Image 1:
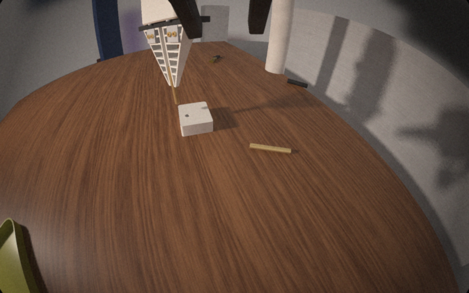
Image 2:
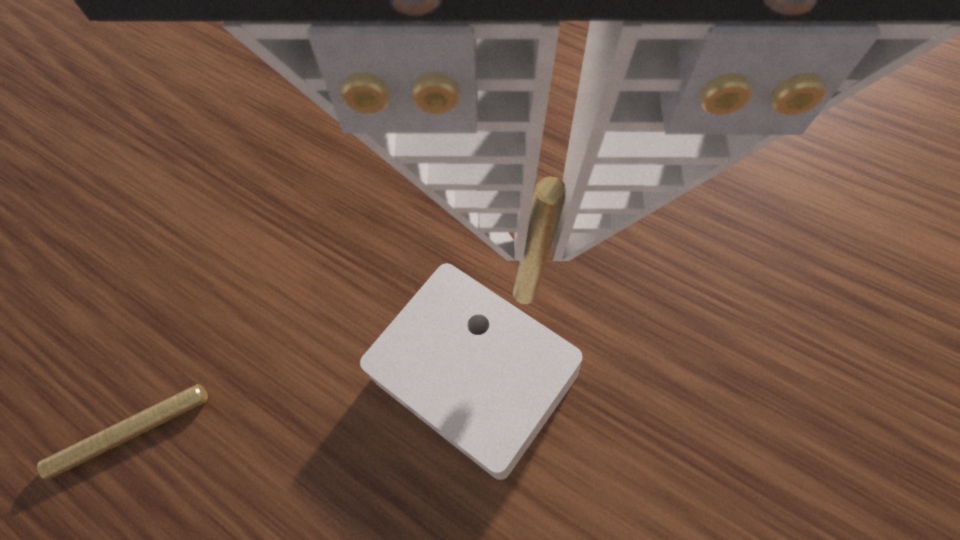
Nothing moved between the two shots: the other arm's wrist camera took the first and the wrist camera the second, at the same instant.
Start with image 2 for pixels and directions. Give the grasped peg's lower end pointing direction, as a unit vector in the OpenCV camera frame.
[-0.04, 0.44, 0.90]
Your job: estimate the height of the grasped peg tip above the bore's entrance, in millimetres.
14 mm
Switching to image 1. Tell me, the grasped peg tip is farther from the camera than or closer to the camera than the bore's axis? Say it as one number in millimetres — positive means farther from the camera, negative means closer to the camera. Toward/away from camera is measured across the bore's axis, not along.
9
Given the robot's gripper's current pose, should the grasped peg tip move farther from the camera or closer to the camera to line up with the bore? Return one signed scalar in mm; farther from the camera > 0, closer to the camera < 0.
-9
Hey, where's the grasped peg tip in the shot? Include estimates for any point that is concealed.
(177, 103)
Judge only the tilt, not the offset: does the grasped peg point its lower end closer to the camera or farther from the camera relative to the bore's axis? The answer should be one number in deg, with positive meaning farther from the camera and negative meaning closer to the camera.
-5
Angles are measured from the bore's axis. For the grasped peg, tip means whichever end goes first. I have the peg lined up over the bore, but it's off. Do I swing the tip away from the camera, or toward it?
Away from the camera.
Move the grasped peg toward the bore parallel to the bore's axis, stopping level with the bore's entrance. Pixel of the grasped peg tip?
(179, 113)
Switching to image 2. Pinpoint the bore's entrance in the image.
(478, 324)
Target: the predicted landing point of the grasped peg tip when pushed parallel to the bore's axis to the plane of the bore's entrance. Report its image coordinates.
(524, 314)
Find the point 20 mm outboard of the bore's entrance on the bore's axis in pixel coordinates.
(471, 295)
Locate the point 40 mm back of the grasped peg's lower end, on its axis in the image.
(546, 210)
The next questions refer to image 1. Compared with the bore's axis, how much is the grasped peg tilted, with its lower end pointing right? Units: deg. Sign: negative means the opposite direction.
4
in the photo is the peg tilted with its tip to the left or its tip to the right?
right
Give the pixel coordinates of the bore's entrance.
(187, 115)
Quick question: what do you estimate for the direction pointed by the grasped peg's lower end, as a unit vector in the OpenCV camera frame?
[0.02, 0.76, 0.65]
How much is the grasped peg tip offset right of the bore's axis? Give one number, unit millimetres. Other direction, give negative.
-10
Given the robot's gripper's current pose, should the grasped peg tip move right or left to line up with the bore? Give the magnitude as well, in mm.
right, 10 mm
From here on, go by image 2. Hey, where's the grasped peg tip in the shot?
(524, 294)
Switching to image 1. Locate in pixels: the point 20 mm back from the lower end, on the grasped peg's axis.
(174, 88)
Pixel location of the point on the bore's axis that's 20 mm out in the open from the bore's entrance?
(185, 101)
